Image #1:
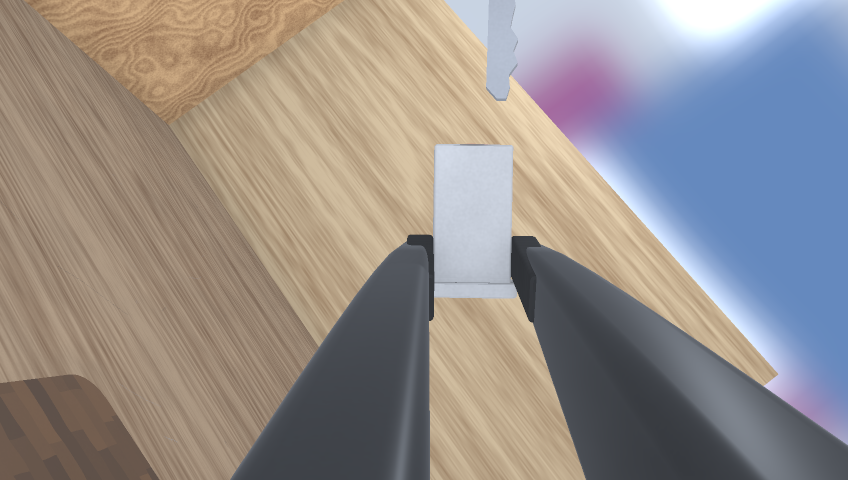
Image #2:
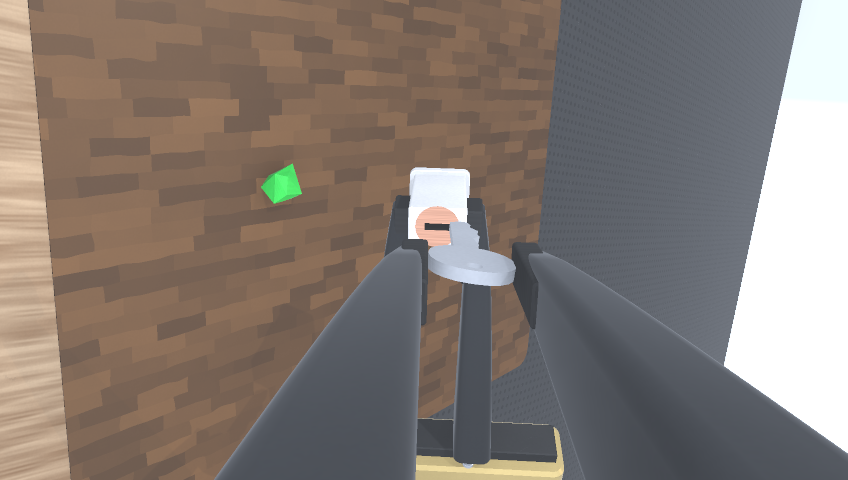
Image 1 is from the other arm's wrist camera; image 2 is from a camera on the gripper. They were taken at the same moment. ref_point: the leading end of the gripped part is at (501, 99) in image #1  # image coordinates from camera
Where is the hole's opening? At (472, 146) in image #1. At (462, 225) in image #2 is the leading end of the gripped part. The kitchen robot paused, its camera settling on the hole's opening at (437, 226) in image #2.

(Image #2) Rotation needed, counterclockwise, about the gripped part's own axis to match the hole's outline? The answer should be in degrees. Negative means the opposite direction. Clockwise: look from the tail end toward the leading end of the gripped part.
7

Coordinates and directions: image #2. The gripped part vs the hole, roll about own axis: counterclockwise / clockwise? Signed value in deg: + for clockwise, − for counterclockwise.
7

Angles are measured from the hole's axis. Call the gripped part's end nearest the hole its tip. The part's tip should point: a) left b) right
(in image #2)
b

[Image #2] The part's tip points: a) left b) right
a

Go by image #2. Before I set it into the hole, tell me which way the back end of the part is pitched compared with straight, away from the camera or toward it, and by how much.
Toward the camera by 10°

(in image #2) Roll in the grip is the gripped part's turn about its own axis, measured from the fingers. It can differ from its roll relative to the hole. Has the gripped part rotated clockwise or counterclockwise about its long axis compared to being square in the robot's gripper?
Clockwise

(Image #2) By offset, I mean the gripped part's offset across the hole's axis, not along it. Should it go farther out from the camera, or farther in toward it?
Farther out from the camera, 5.8 mm.

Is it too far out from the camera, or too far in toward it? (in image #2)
Too far in toward the camera, 5.8 mm.
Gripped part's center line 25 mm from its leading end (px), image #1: (504, 3)
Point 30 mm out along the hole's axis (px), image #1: (474, 18)
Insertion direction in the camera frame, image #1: [-0.01, 1.00, 0.04]
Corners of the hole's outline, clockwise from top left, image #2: (424, 222), (450, 224), (450, 230), (424, 229)
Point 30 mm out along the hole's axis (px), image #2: (434, 270)
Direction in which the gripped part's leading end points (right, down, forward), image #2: [0.02, -0.24, 0.97]
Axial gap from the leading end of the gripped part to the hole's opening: 12.2 mm
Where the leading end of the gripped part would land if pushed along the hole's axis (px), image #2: (462, 209)
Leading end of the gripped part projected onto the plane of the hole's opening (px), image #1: (500, 149)

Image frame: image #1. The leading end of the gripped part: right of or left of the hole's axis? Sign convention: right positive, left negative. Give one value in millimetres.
6.7

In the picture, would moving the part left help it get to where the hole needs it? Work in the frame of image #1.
Yes
